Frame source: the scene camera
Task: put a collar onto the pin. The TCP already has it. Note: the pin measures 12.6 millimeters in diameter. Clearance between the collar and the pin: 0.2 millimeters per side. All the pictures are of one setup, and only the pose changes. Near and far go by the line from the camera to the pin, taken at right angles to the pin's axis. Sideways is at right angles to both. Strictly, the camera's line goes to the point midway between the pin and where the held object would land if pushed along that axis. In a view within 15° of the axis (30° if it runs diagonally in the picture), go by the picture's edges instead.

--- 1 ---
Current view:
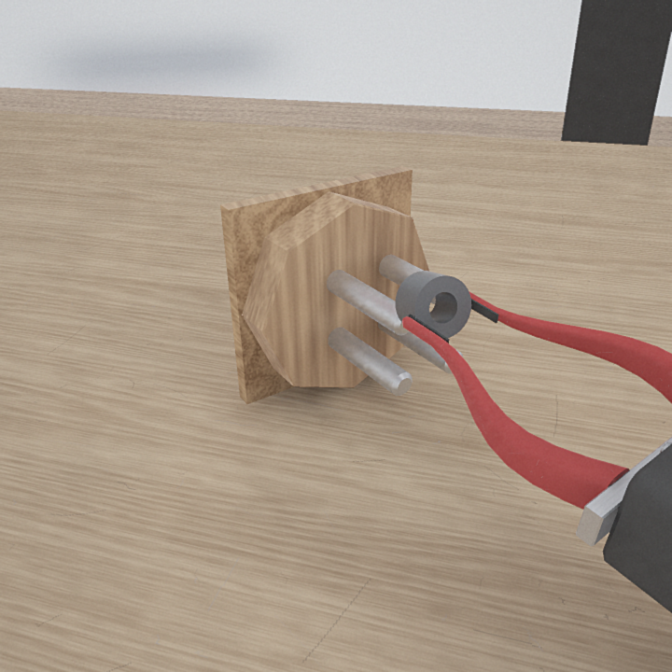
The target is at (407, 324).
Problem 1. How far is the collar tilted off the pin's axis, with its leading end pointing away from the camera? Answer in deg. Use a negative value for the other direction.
19
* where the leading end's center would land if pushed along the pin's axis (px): (409, 293)
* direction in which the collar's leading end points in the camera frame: [-0.36, -0.20, 0.91]

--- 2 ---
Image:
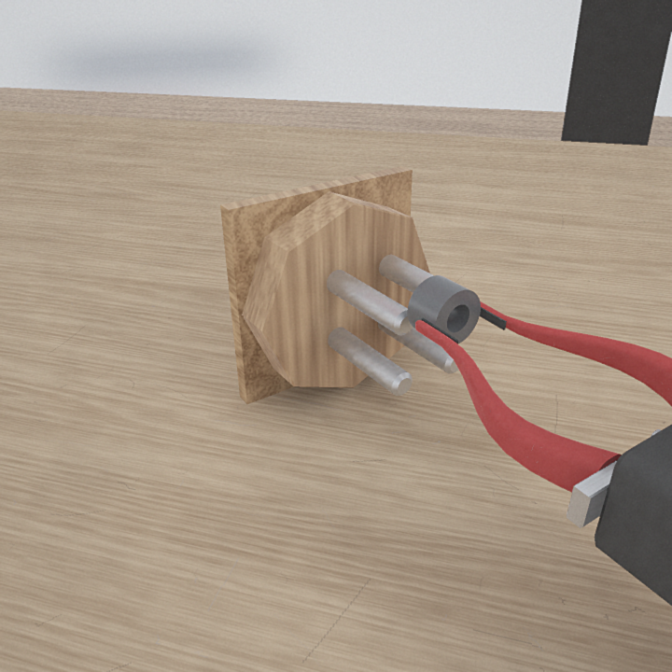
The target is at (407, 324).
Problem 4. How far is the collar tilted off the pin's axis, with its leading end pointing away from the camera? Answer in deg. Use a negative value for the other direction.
0
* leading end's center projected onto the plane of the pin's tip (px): (423, 299)
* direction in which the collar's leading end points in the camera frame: [-0.56, -0.40, 0.72]

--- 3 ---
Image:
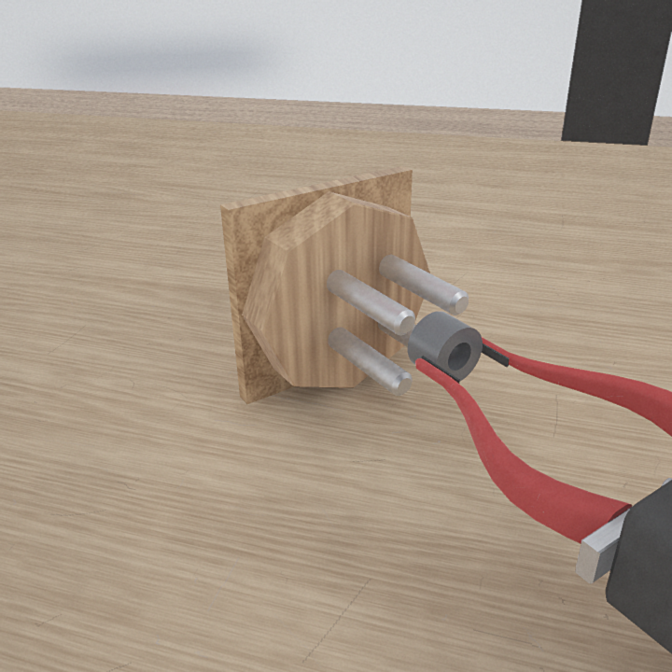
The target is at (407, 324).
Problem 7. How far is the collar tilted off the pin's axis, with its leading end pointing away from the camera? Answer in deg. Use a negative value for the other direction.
0
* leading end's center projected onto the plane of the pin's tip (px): (407, 324)
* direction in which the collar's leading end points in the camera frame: [-0.56, -0.40, 0.72]

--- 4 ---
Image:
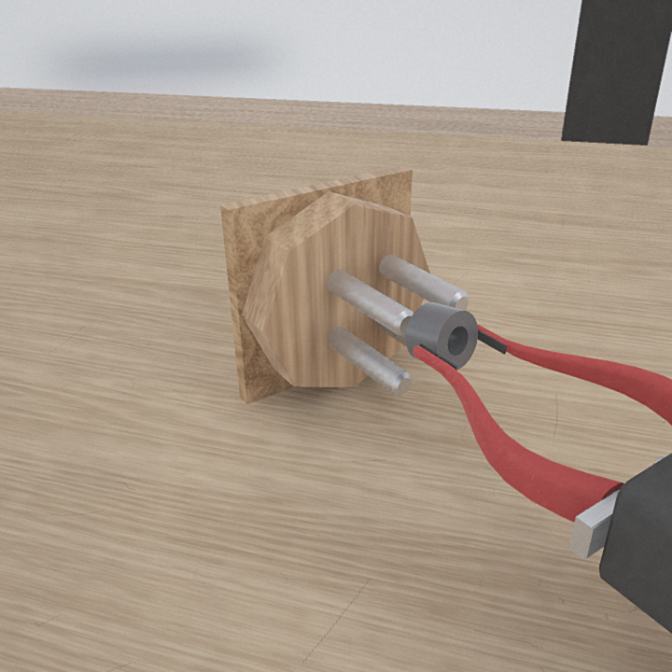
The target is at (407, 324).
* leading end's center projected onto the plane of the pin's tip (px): (411, 322)
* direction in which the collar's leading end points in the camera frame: [-0.63, -0.23, 0.74]
